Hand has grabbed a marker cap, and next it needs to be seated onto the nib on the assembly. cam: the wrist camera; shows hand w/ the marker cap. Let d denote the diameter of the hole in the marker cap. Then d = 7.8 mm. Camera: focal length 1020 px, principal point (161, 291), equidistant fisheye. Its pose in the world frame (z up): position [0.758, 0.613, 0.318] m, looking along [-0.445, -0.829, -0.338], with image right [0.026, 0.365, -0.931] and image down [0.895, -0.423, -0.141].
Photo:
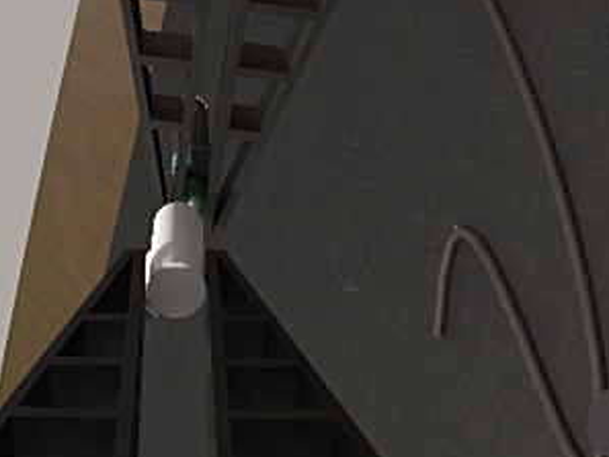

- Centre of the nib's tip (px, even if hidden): (193, 213)
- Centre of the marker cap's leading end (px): (178, 224)
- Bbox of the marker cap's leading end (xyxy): [154, 201, 202, 247]
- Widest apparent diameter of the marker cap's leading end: 48 px
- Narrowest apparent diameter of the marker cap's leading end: 45 px
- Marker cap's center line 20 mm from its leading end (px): (177, 250)
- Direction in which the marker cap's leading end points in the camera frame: [0.02, -0.34, 0.94]
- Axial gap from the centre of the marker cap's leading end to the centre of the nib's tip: 3 mm
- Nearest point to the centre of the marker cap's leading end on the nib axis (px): (193, 218)
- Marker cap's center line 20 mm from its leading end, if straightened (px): (178, 260)
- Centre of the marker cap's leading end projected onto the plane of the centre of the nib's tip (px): (178, 219)
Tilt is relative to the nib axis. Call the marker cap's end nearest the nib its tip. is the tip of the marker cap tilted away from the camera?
yes
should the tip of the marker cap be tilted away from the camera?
no
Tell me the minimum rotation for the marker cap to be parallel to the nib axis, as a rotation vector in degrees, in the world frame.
[0, 3, -6]
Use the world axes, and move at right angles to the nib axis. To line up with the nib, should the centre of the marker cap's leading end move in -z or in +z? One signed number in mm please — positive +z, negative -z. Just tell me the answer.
-3
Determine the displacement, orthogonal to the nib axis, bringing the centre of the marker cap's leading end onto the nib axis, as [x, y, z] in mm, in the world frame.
[-0.8, 2.4, -2.8]
